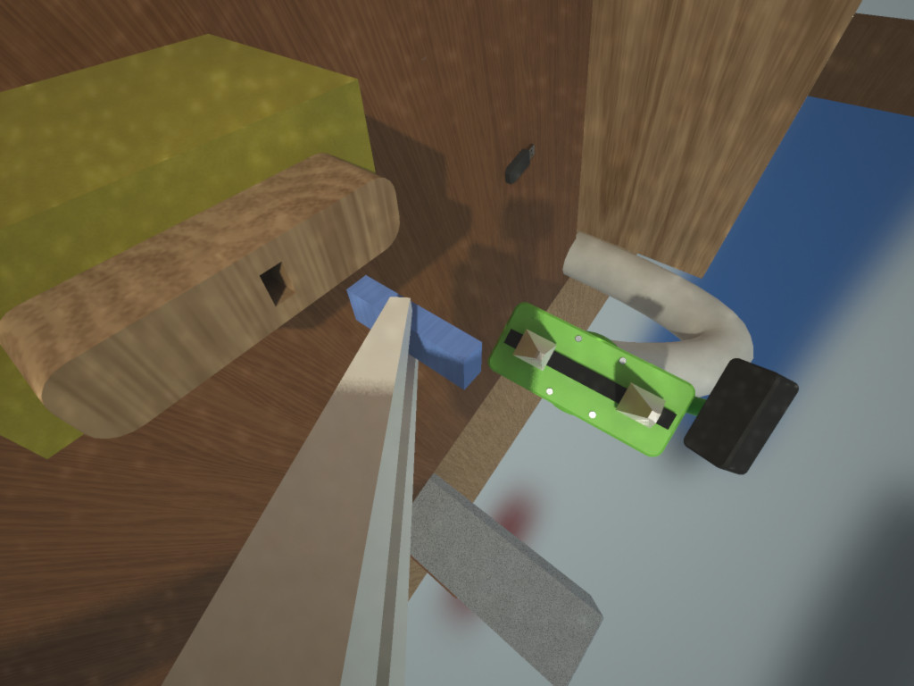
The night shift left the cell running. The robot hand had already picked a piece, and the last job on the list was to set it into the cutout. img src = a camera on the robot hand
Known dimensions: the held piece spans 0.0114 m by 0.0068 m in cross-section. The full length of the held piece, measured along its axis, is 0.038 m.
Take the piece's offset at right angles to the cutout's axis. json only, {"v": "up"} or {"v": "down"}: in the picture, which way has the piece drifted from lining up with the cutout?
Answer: {"v": "up"}
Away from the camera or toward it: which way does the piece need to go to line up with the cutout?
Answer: toward
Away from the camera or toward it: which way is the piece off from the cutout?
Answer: away
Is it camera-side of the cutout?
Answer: No.
